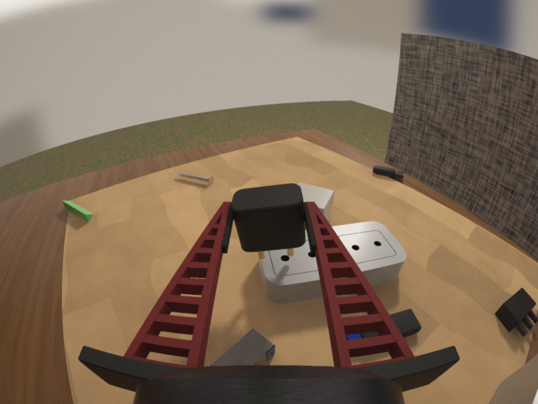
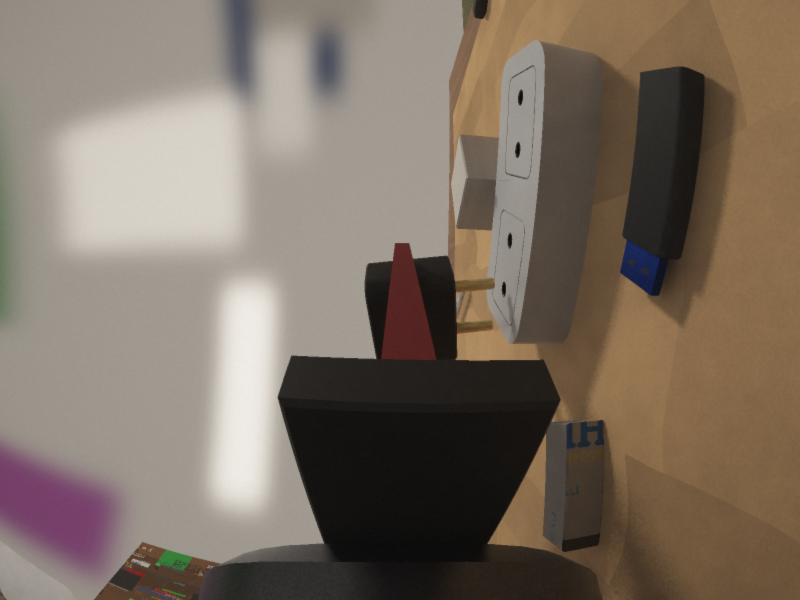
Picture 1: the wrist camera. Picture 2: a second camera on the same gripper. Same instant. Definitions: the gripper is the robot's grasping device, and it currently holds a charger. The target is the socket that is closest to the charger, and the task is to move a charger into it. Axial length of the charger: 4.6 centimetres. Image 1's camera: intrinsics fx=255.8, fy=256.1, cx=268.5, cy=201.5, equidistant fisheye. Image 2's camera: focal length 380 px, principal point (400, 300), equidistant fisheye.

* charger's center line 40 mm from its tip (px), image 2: (389, 314)
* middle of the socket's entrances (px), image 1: (298, 256)
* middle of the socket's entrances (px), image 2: (506, 265)
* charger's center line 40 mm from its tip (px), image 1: (268, 205)

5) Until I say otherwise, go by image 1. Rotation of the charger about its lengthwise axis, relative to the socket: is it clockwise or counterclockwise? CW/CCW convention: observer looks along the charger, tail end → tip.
clockwise
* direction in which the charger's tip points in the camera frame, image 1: [0.13, 0.83, 0.54]
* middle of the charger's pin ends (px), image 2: (493, 304)
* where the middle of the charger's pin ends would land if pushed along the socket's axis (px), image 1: (276, 259)

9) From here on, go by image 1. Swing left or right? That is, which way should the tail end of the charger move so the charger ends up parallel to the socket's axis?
right

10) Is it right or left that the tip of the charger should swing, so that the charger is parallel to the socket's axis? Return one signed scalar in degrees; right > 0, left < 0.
-7
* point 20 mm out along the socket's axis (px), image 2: (454, 263)
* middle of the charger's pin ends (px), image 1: (276, 256)

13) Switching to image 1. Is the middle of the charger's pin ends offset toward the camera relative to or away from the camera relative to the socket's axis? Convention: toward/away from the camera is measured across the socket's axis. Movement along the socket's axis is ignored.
toward

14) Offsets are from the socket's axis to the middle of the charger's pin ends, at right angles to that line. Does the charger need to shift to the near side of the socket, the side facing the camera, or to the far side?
far
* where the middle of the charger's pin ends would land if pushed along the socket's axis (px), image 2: (502, 304)
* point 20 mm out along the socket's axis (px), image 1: (301, 233)
